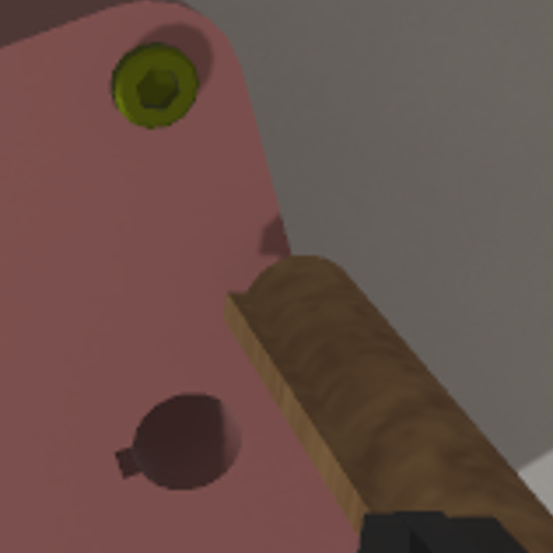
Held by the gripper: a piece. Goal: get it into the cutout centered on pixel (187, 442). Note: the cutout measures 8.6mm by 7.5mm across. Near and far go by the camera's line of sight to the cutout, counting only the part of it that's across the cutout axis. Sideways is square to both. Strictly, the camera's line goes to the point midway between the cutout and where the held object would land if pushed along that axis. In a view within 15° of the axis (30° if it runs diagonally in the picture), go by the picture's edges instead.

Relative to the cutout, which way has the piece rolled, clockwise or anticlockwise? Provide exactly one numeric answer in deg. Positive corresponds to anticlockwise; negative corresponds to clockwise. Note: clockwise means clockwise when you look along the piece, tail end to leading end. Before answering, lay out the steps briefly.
Across its leading end, its midline runs from (233, 303) to (362, 306)
Matched to the cutout, that would run from (234, 325) to (362, 284)
So it's rolled about 21° clockwise
Answer: -21

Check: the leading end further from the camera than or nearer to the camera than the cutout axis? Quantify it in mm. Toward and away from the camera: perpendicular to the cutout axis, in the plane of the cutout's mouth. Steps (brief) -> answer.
Leading end at (297, 304), cutout at (187, 442)
Gap along the axis ≈ 3.3 mm
Pushed straight in, it lands at (280, 285)
Its miss has a component of 78.6 px nearer to the camera
Scale that way ≈ 13.23 px/mm
Offset = 78.6 / 13.23 = 5.9 mm
Answer: nearer, 5.9 mm

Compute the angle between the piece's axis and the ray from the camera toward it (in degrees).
29°

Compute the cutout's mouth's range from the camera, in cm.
11.3 cm

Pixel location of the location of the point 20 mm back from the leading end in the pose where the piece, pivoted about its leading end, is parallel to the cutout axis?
(431, 451)
